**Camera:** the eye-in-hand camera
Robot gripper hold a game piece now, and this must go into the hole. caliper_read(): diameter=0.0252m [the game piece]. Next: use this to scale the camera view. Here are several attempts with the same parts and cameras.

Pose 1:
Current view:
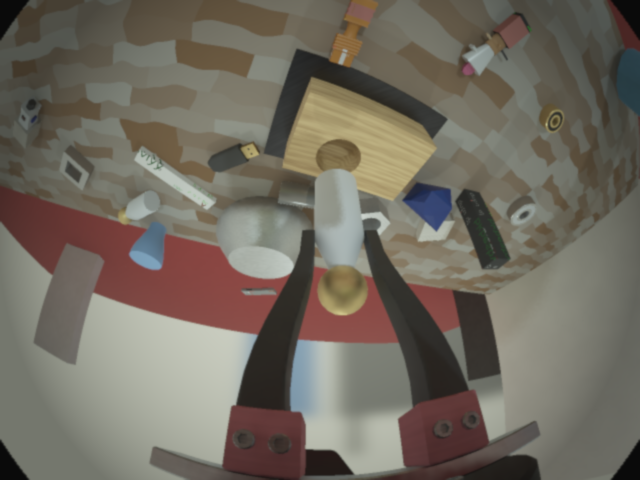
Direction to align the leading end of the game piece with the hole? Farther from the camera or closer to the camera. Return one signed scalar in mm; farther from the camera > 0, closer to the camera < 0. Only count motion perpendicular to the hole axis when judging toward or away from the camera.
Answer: -1.7
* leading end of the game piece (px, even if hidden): (335, 184)
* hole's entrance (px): (338, 158)
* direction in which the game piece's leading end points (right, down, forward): [-0.01, -0.84, 0.54]
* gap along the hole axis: 24.2 mm

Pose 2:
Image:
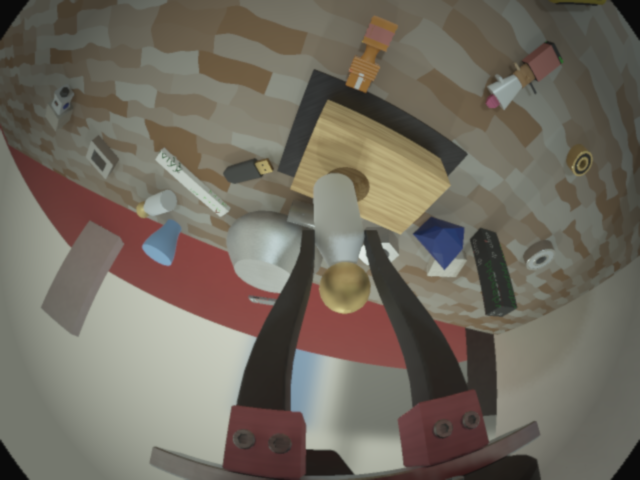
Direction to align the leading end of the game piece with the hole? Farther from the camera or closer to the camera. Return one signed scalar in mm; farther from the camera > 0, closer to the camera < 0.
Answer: +3.9
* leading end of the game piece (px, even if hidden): (333, 189)
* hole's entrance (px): (346, 186)
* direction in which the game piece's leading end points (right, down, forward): [-0.04, -0.78, 0.63]
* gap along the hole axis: 10.0 mm
